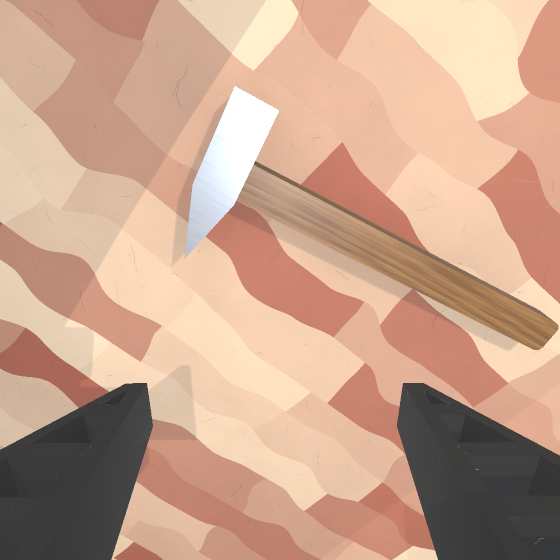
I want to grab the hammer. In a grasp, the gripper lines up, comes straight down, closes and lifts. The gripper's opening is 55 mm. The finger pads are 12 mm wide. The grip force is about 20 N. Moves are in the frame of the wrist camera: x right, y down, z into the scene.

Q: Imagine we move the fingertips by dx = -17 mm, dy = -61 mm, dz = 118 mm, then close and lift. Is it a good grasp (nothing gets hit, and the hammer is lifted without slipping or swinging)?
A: No.

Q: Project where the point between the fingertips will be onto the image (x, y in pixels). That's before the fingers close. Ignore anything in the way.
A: [245, 212]

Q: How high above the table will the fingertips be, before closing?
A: 12 mm

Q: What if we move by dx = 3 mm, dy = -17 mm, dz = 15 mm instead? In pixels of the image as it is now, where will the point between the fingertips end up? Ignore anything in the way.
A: [288, 322]

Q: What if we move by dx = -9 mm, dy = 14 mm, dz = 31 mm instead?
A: [244, 422]
